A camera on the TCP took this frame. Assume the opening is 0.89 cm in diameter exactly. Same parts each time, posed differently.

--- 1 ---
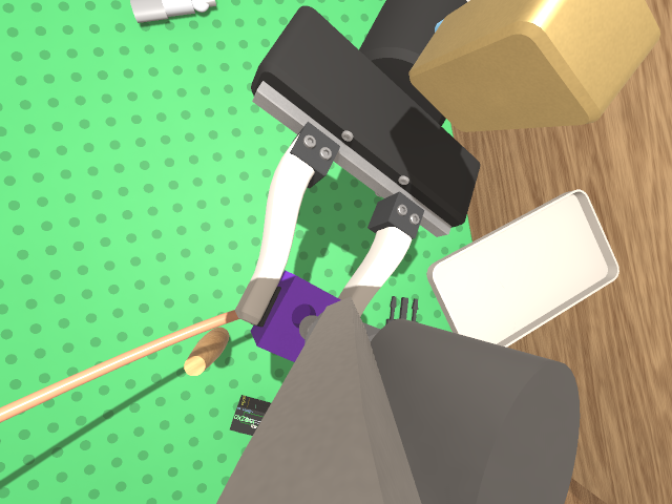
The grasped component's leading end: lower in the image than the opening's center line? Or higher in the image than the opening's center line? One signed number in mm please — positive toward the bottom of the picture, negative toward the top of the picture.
0
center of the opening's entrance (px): (304, 316)
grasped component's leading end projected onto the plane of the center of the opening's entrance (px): (300, 318)

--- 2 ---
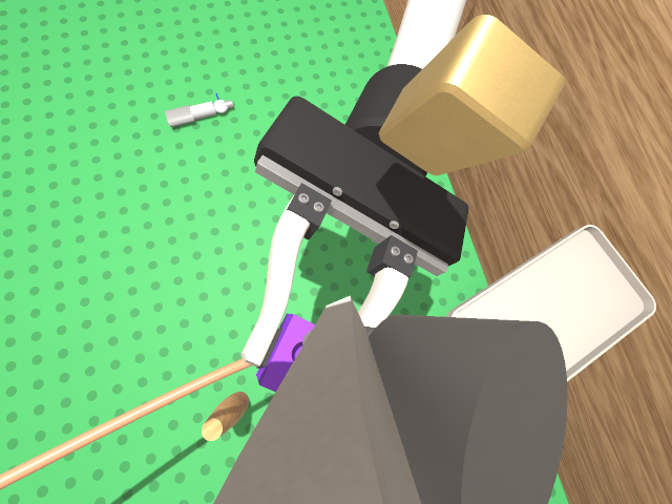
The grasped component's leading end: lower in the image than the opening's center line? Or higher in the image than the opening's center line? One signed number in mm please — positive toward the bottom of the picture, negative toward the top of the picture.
-6
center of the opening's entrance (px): (303, 353)
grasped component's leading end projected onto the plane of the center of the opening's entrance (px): (302, 337)

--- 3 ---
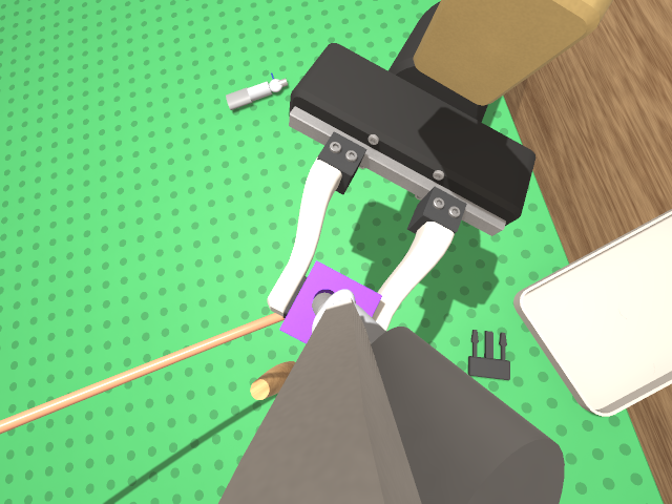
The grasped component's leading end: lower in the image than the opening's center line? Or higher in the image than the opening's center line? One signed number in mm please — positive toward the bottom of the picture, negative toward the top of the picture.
1
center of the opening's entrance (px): (325, 301)
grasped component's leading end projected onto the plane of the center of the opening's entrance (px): (322, 303)

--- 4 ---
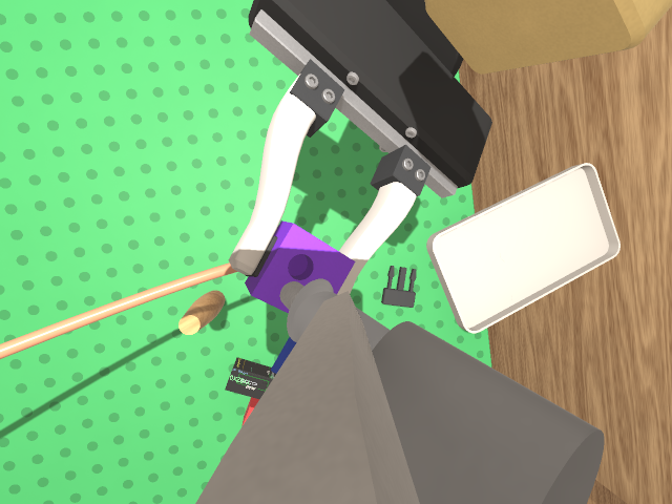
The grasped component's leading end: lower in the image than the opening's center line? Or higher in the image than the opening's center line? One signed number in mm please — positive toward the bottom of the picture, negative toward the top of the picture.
6
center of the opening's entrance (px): (300, 267)
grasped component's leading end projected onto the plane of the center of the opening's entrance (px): (285, 286)

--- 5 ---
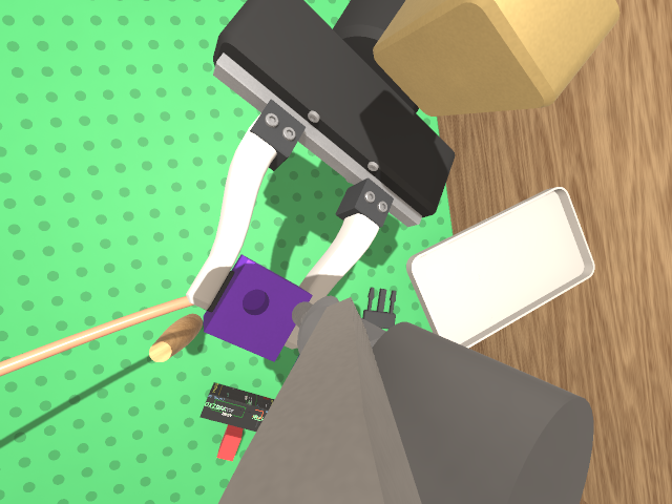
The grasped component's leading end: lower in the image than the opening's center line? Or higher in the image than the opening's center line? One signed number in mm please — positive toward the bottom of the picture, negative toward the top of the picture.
1
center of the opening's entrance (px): (256, 302)
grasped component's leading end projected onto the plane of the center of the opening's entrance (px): (291, 302)

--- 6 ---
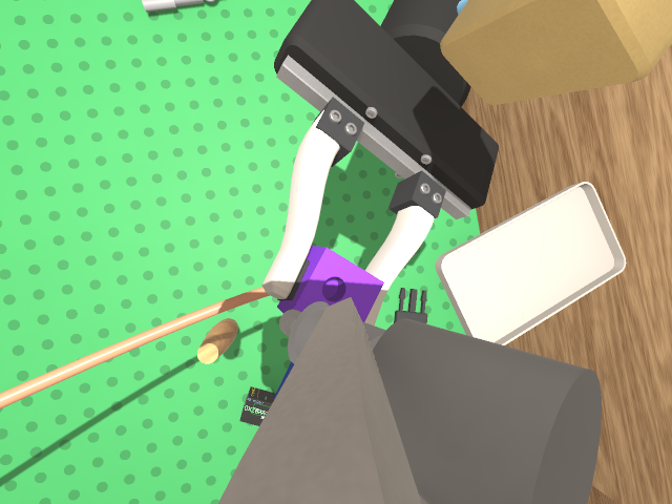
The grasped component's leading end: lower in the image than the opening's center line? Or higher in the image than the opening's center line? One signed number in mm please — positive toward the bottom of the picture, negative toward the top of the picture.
8
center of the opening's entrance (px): (334, 289)
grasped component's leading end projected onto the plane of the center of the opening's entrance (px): (285, 316)

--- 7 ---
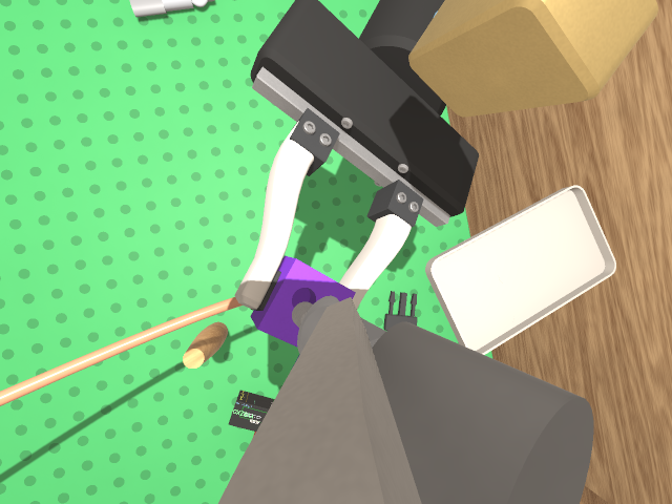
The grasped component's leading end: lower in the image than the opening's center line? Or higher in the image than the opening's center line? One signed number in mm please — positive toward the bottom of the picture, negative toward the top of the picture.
2
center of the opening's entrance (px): (304, 300)
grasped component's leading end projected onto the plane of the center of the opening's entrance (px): (293, 305)

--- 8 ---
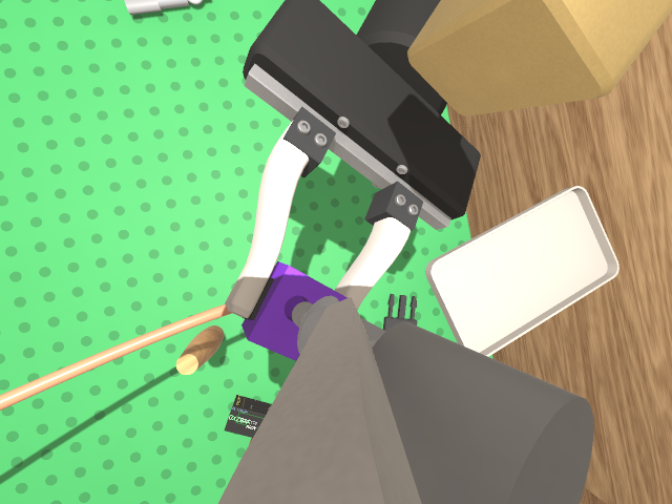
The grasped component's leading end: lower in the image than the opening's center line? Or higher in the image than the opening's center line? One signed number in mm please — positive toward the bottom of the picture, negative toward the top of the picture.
0
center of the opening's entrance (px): (297, 308)
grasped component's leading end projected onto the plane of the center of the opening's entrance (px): (297, 308)
